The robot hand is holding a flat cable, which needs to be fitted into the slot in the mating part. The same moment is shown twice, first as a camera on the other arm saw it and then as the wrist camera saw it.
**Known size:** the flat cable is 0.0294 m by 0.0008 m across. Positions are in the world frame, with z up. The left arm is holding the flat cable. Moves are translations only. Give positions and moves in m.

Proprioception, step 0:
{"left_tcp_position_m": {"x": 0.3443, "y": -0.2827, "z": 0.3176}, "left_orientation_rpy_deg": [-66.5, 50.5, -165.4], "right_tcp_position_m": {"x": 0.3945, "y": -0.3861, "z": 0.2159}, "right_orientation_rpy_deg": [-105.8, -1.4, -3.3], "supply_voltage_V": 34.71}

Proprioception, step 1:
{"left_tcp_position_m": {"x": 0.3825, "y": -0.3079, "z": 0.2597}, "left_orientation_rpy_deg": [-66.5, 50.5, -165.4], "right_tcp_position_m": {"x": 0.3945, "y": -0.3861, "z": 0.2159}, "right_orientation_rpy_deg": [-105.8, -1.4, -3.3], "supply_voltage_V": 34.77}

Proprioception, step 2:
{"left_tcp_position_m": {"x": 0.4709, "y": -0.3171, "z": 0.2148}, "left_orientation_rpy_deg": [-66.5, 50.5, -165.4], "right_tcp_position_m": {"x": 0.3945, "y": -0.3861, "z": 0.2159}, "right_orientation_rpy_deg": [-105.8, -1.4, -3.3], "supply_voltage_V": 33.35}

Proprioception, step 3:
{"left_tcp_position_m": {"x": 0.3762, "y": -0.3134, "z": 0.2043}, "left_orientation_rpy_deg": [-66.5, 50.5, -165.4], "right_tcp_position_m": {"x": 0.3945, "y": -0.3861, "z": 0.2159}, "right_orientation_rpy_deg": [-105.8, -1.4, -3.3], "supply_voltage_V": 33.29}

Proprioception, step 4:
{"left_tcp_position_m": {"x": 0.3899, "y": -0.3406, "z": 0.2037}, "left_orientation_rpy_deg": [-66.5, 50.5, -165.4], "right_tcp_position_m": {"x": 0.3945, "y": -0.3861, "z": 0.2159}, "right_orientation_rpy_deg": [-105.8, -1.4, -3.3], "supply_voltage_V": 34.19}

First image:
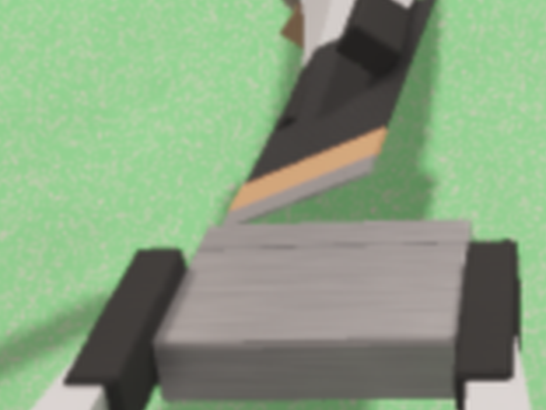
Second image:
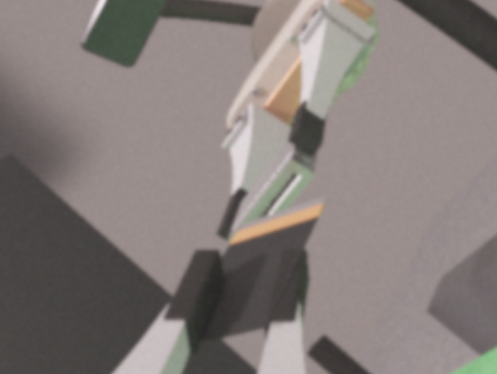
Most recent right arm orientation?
[-105.8, -1.4, -3.3]
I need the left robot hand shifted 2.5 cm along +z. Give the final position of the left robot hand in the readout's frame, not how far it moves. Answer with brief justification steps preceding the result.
Now at {"x": 0.3899, "y": -0.3406, "z": 0.2037}
Move by {"x": 0.0000, "y": 0.0000, "z": 0.0250}
x: 0.3899 + 0.0000 = 0.3899
y: -0.3406 + 0.0000 = -0.3406
z: 0.2037 + 0.0250 = 0.2287
Answer: {"x": 0.3899, "y": -0.3406, "z": 0.2287}
